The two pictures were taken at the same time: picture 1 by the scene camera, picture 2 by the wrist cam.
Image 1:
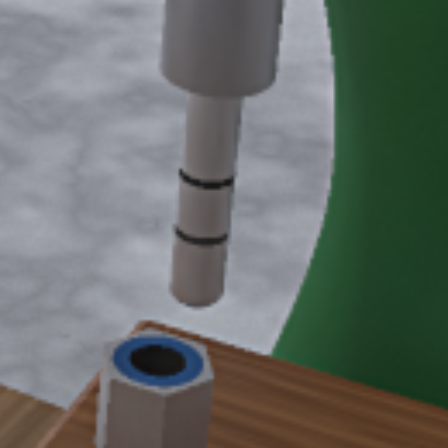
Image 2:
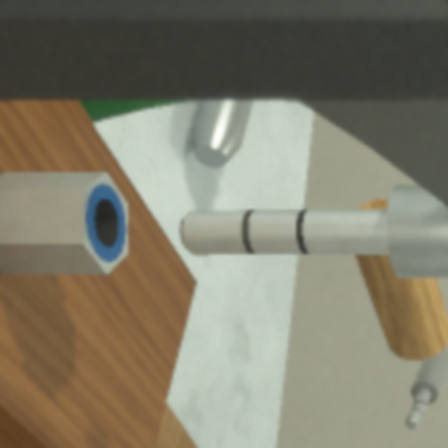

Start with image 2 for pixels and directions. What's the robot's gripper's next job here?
Shift the held audio plug 1.4 mm toward the top of the picture and 3.4 mm nearer to the camera. Then guide it straight in.

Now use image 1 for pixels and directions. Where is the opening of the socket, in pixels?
x=158, y=361

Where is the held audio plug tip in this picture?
x=195, y=298

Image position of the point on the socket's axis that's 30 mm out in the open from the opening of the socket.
x=178, y=139

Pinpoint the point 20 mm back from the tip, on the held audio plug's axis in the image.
x=210, y=148

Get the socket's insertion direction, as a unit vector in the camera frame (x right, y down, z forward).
[-0.05, 0.92, 0.40]

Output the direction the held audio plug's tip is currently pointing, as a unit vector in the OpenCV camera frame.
[-0.05, 0.92, 0.40]

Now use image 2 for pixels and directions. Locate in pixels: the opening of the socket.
x=106, y=223

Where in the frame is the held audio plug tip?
x=186, y=232

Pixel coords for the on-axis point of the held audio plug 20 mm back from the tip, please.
x=328, y=232

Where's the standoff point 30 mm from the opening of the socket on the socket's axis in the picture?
x=324, y=222

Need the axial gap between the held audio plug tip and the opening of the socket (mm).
9.4

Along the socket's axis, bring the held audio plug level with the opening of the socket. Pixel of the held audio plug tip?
x=119, y=233

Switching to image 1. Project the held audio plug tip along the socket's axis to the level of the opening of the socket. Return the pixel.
x=188, y=365
